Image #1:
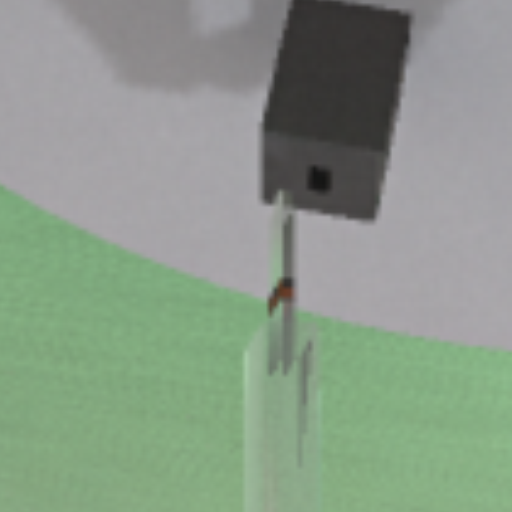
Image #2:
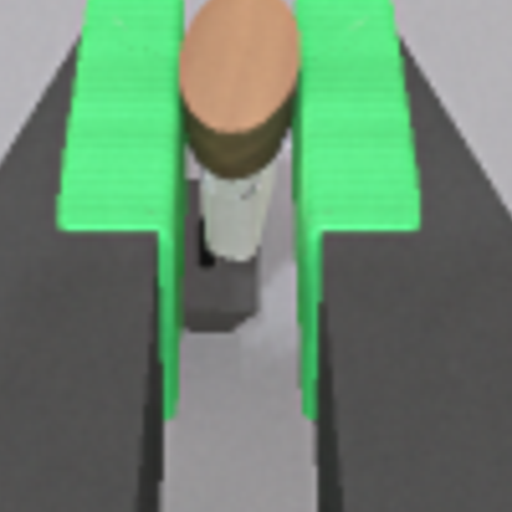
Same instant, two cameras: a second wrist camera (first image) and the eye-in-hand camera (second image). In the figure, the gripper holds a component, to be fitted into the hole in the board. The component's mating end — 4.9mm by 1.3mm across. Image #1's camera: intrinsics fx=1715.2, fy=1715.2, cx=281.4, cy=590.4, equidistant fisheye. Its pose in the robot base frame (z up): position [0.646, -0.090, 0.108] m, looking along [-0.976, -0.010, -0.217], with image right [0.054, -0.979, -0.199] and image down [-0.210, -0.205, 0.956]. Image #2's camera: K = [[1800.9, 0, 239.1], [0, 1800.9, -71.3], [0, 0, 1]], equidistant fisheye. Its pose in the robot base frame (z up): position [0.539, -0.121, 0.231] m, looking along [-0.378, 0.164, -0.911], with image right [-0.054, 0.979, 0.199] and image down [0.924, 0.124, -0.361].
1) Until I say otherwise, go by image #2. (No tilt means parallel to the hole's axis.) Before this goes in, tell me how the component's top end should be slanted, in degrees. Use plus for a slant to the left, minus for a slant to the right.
-11°
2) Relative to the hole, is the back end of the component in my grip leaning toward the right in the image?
No
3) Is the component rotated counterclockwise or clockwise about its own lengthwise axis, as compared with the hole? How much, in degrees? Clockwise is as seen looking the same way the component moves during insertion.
Hard to tell from this view: probably between 39° clockwise and 10° clockwise. I'd look again from closer, or from another side.
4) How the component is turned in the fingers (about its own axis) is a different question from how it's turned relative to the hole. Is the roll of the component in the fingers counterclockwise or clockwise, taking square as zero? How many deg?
Hard to tell from this view: probably between 19° clockwise and 10° counterclockwise. I'd look again from closer, or from another side.
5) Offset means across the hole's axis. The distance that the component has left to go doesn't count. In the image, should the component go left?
Yes
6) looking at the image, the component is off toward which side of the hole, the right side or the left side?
the right side
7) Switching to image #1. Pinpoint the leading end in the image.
[281, 195]
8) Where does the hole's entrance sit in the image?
[319, 181]
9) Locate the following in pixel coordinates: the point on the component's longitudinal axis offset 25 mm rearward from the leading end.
[281, 440]
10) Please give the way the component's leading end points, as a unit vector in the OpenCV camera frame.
[0.00, -0.97, 0.23]
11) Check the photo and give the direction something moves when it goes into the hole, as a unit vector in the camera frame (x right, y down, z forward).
[0.20, -0.96, 0.22]
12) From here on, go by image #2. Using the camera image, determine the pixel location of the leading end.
[239, 240]
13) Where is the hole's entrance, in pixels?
[207, 243]
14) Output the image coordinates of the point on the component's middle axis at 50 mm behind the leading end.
[239, 125]
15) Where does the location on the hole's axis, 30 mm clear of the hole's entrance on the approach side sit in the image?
[263, 183]
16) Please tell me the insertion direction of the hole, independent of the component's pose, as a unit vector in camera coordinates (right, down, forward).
[-0.20, 0.36, 0.91]
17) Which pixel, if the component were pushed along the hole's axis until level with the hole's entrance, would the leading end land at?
[235, 244]
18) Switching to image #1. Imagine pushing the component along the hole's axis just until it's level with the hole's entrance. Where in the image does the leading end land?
[286, 175]
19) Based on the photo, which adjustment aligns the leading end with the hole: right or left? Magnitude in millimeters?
Right, 3 mm
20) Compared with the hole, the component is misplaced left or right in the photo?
Left
